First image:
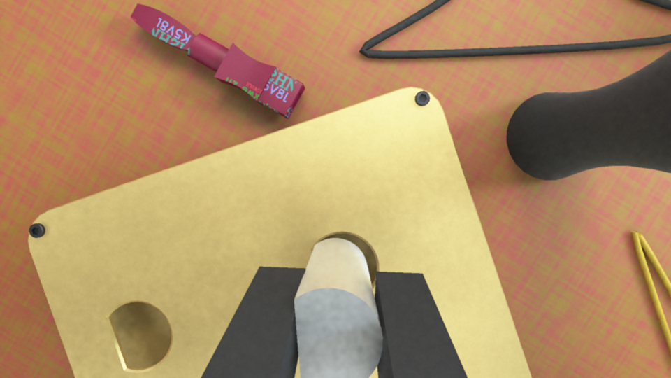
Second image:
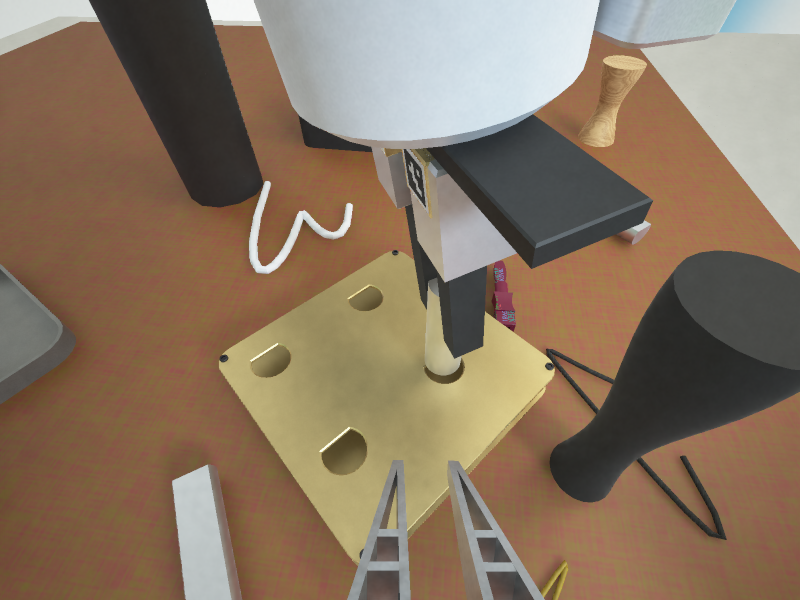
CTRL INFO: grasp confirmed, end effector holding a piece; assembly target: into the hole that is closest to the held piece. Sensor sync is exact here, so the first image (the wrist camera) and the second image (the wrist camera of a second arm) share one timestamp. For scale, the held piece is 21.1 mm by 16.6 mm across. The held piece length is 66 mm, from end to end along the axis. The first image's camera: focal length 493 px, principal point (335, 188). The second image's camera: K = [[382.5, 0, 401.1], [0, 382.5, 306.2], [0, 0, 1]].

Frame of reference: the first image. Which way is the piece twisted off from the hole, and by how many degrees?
Clockwise, 14°
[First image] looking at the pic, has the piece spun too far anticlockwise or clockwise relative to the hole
clockwise
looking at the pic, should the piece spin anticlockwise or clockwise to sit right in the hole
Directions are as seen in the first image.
anticlockwise
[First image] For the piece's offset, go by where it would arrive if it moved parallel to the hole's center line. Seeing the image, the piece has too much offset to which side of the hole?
The left
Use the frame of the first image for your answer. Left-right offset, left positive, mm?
2.2 mm
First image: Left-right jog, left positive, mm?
-2.2 mm
